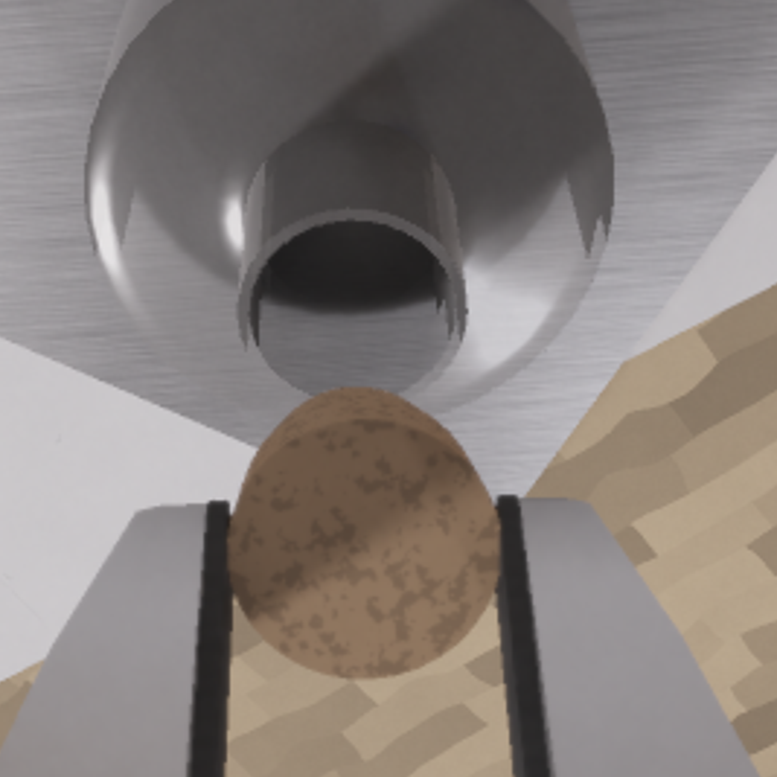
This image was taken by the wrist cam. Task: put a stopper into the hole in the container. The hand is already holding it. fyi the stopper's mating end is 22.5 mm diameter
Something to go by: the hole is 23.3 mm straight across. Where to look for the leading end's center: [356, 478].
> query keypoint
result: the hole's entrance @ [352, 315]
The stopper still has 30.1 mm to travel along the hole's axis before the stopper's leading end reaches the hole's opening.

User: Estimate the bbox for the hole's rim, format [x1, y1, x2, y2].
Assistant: [249, 220, 455, 402]

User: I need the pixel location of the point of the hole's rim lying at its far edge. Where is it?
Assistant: [354, 402]

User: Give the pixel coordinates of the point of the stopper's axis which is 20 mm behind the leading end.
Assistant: [363, 544]

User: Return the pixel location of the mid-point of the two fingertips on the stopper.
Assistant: [363, 526]

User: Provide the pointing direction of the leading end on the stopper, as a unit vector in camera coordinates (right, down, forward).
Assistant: [-0.04, -0.36, 0.93]

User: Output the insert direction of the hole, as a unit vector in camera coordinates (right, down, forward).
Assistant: [-0.02, -0.63, 0.78]

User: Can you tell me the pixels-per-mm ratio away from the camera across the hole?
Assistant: 7.8

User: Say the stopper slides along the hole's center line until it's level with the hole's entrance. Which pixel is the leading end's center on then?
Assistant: [352, 325]

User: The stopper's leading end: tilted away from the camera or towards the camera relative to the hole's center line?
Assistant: Away

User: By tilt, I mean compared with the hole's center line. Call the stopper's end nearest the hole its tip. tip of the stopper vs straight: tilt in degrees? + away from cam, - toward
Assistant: +18.2°

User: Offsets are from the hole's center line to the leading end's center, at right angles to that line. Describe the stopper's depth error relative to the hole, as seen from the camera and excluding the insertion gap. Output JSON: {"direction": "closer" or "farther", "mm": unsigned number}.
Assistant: {"direction": "farther", "mm": 1.3}

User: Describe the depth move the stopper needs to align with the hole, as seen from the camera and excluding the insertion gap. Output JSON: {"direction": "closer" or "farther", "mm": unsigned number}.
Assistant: {"direction": "closer", "mm": 1.3}

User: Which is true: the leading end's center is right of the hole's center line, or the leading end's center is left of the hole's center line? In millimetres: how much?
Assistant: 0.0 mm
